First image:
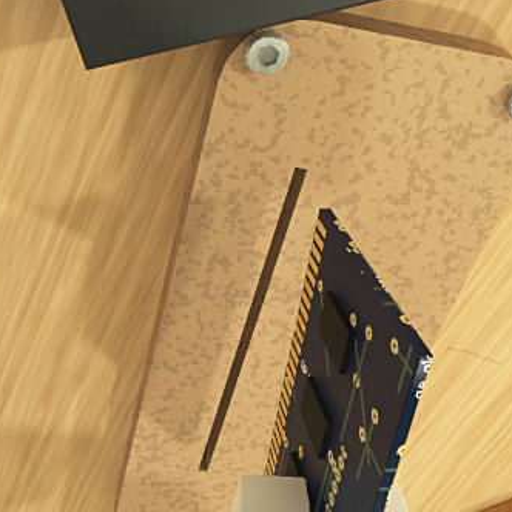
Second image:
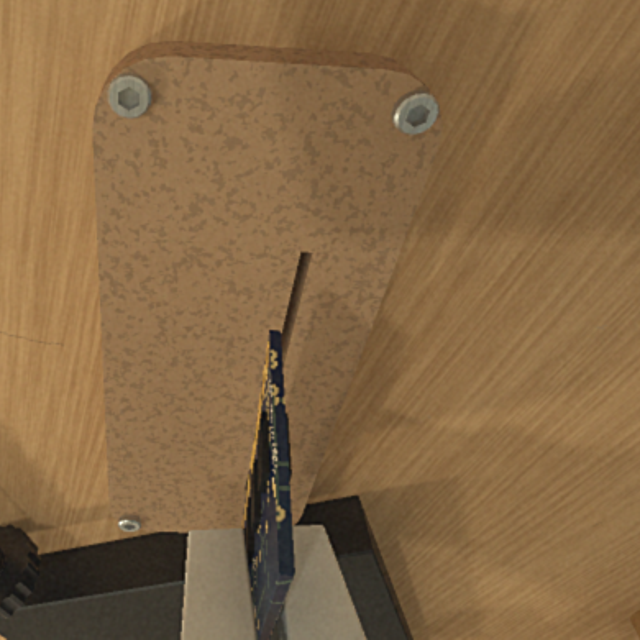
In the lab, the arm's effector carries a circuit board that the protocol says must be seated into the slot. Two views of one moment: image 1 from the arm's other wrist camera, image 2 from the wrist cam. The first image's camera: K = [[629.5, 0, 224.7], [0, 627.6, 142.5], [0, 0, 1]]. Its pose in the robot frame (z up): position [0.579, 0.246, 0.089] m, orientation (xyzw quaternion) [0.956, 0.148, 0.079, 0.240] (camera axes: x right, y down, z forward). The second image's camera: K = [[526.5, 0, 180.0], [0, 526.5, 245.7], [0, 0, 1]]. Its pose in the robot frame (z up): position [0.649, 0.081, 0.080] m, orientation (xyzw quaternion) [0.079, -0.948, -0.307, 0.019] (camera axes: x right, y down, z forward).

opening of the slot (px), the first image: [244, 342]
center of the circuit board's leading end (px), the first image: [281, 409]
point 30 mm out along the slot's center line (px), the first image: [267, 507]
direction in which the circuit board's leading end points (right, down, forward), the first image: [-0.18, -0.38, 0.91]
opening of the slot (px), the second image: [271, 394]
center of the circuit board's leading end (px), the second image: [256, 452]
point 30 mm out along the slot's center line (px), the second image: [295, 543]
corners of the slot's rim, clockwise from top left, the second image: [299, 257], [311, 258], [253, 487], [245, 487]
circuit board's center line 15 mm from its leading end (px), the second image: [257, 538]
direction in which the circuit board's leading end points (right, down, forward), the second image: [0.09, -0.68, 0.73]
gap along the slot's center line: 13.7 mm
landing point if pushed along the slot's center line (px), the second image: [249, 393]
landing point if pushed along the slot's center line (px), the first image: [269, 345]
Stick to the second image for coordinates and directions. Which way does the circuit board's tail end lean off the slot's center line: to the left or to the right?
left
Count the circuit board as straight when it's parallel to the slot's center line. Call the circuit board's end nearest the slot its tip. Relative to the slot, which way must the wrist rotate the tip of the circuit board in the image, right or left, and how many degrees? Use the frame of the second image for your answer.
Left, 5.8 degrees
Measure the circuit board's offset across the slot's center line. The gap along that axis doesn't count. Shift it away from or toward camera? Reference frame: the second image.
Away
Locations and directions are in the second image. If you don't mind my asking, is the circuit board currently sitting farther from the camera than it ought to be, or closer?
closer
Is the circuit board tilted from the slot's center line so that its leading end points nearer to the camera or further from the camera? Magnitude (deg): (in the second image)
6.1° nearer
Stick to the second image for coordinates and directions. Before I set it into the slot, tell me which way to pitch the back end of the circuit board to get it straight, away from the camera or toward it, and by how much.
Toward the camera by 6.1°
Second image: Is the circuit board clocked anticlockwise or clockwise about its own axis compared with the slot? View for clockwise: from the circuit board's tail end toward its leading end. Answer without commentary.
anticlockwise
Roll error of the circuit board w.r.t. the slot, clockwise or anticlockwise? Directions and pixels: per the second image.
anticlockwise
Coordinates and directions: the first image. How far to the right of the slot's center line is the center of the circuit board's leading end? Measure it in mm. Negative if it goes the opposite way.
4.5
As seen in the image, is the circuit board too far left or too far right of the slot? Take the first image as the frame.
Too far right
